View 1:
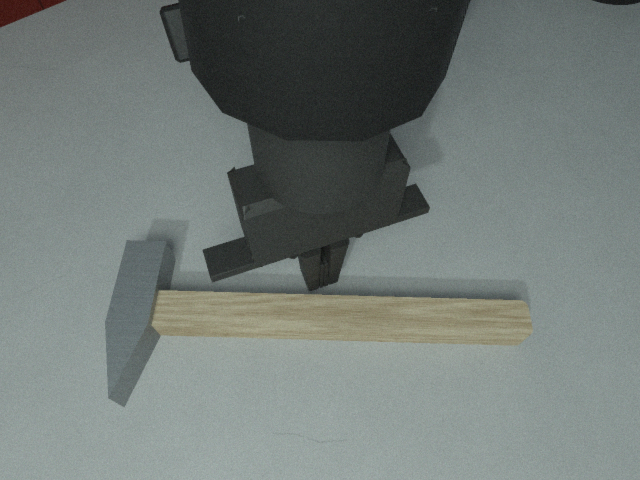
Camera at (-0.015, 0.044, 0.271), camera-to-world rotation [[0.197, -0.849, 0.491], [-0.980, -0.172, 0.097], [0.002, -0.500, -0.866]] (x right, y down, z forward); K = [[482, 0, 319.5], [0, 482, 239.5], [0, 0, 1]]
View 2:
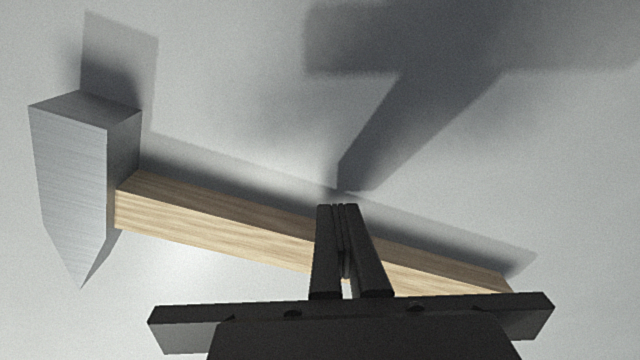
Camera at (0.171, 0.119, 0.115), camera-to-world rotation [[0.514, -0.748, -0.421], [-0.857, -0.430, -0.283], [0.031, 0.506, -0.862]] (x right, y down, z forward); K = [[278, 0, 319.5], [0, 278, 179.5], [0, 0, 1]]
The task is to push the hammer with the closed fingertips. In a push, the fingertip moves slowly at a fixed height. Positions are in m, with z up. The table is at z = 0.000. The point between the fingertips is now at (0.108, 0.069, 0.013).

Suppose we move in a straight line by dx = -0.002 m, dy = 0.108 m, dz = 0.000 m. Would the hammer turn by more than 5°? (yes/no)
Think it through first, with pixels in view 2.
The push goes from (337, 217) to (78, 101).
In view 2, it goes mostly left.
The center of mass is at (133, 198).
The push's line passes above the center of mass.
Pushing left, above the center of mass, turns it counterclockwise.
Answer: yes

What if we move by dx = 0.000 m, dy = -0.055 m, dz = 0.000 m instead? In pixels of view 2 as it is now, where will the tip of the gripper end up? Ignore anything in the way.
(426, 258)

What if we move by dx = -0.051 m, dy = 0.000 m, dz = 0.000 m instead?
(286, 282)
